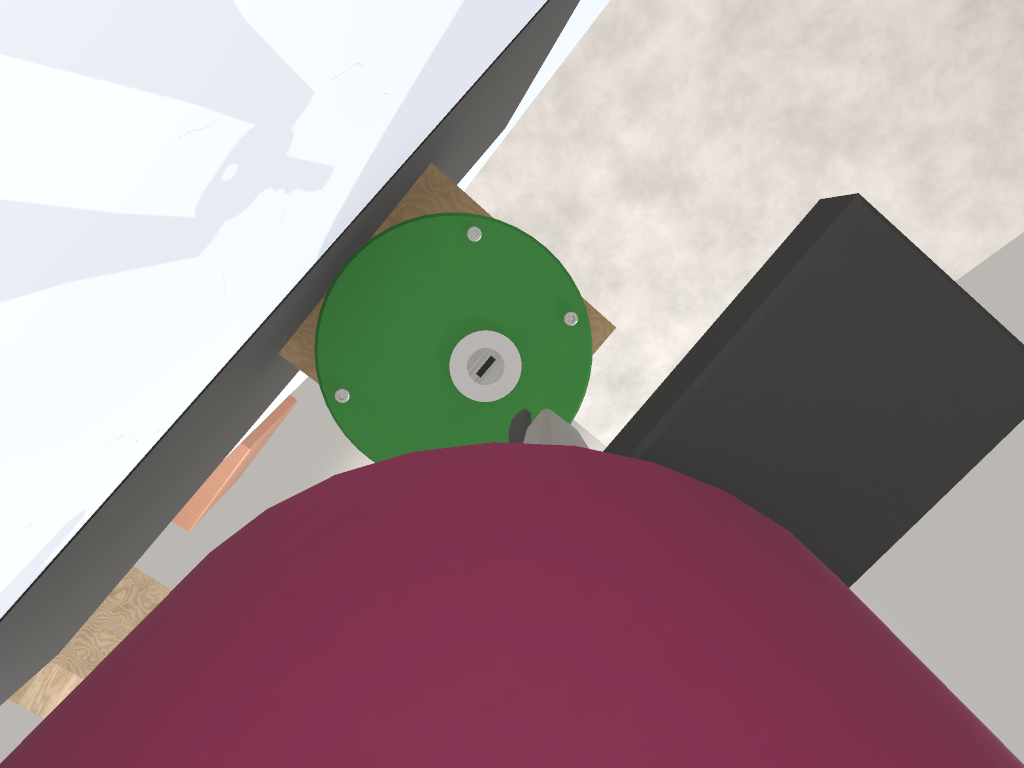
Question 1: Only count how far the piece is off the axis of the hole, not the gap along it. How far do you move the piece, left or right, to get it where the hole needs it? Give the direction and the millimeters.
3 mm left

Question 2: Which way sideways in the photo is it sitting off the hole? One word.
right

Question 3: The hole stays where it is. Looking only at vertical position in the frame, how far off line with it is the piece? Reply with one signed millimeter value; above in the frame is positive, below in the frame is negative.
-2 mm

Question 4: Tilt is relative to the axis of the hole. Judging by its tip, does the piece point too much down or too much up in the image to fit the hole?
up

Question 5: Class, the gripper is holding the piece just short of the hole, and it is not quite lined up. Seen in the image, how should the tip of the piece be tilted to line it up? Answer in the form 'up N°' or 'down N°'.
down 6°

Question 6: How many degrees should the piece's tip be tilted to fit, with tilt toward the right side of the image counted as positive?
-7°

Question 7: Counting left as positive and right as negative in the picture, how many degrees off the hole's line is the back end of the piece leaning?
7°

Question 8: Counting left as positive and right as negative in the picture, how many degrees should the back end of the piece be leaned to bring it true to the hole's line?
-7°
